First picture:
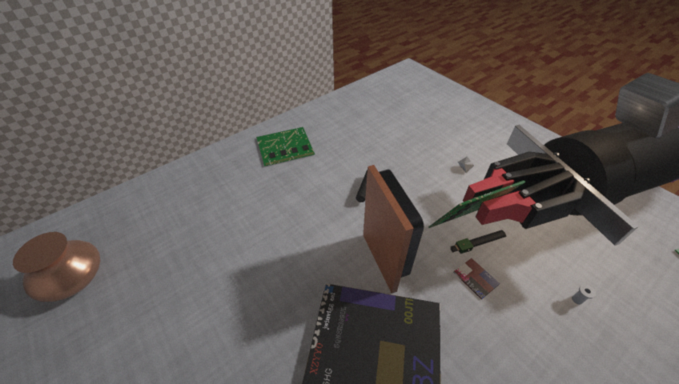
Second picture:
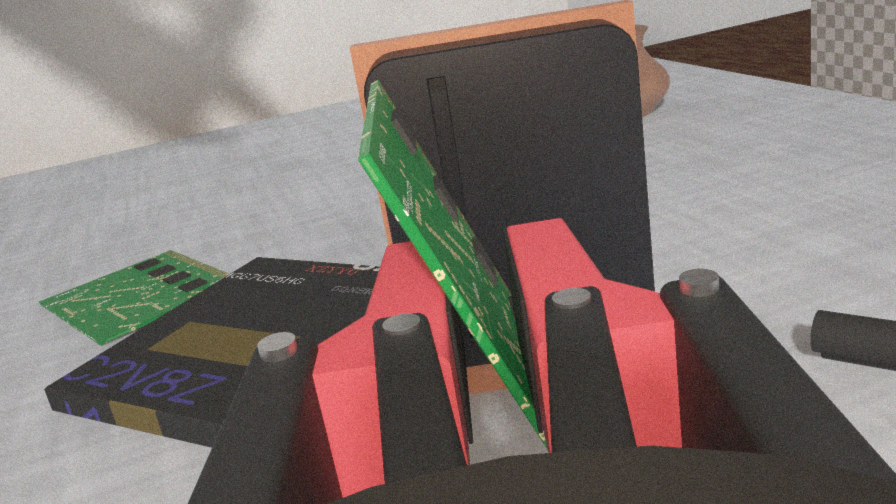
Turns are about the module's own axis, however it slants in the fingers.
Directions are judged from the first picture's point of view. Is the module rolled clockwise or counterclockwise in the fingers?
Clockwise
